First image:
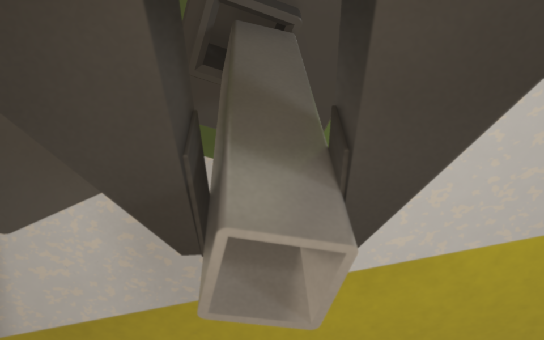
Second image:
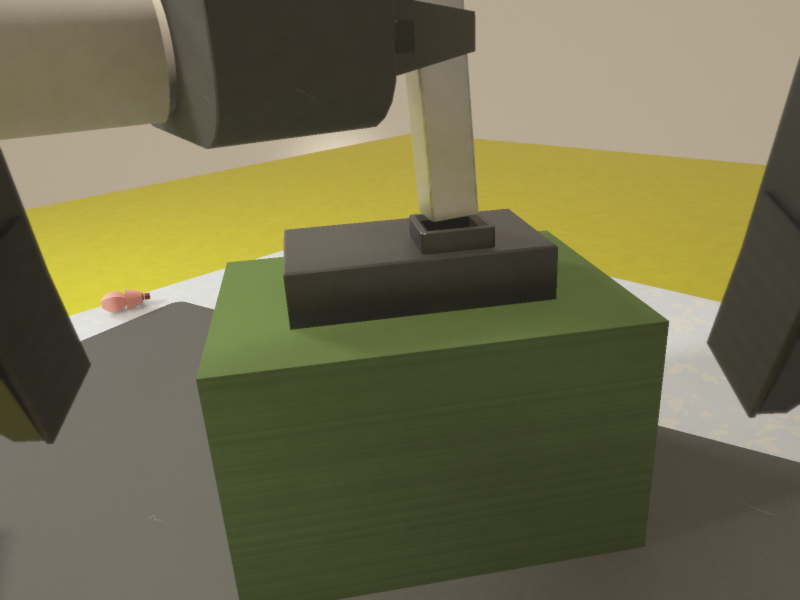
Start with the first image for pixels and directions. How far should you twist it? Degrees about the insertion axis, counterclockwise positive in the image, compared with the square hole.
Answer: -6
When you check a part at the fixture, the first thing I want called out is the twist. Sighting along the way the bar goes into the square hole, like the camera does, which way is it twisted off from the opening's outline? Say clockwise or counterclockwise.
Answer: counterclockwise
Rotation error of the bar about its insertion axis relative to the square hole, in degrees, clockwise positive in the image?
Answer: -6
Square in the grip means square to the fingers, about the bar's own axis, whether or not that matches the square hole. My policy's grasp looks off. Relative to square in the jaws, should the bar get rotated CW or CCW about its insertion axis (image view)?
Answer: CCW
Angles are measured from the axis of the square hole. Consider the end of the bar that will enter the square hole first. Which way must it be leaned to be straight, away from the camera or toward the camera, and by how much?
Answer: Toward the camera, 3°
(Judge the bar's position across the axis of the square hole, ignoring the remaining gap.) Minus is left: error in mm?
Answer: 5 mm
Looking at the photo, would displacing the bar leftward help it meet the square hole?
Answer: Yes
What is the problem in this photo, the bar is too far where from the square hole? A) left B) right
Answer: B
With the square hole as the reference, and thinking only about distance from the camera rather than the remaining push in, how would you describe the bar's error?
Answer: Further from the camera than the target
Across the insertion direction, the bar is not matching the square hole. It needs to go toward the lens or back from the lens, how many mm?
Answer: Toward the lens, 2 mm.
